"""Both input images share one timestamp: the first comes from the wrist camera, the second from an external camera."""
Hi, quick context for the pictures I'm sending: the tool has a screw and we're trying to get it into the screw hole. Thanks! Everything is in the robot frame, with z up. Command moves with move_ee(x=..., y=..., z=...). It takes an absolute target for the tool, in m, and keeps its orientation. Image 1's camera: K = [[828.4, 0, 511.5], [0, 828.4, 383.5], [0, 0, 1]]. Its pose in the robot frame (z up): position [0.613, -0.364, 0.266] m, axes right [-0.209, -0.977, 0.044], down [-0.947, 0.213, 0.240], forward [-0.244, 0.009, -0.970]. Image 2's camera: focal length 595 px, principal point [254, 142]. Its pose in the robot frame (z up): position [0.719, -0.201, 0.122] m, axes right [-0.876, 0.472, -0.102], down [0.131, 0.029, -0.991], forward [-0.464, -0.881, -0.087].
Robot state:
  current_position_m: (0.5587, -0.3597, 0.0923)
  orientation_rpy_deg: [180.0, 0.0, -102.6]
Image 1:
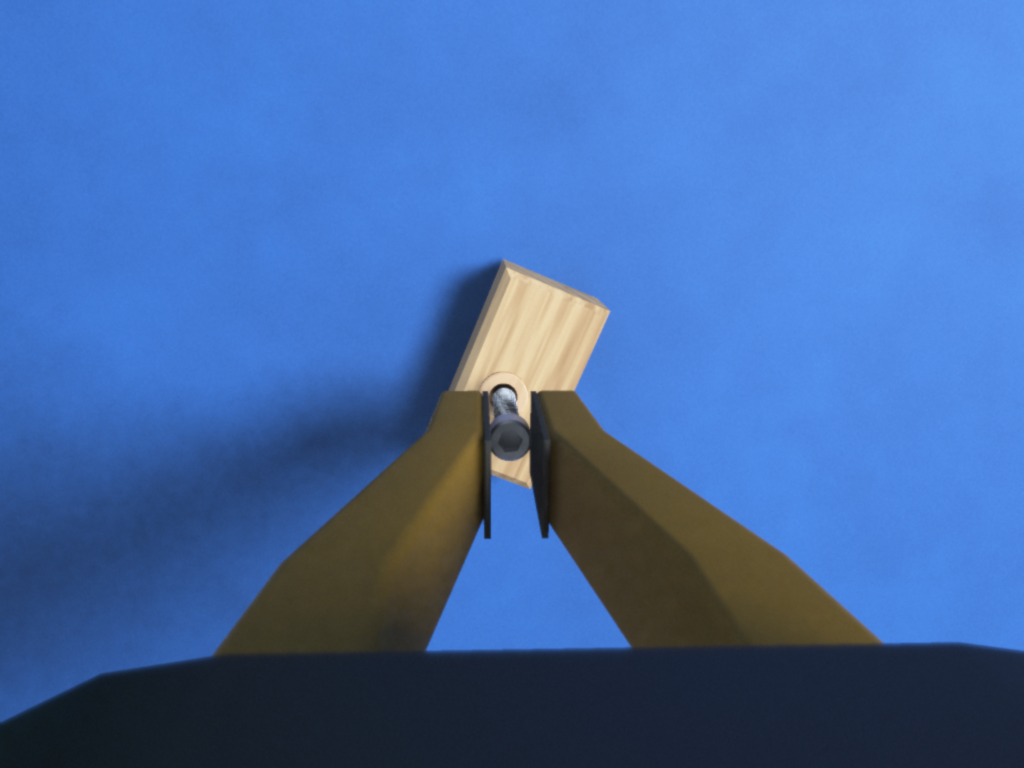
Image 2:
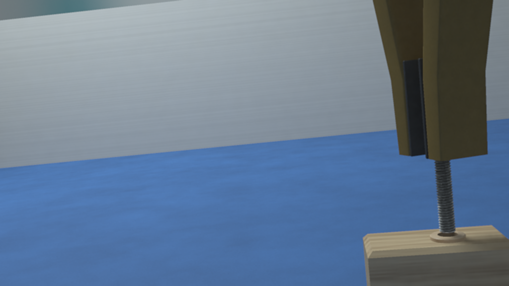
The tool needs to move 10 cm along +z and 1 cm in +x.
move_ee(x=0.5687, y=-0.3597, z=0.1923)
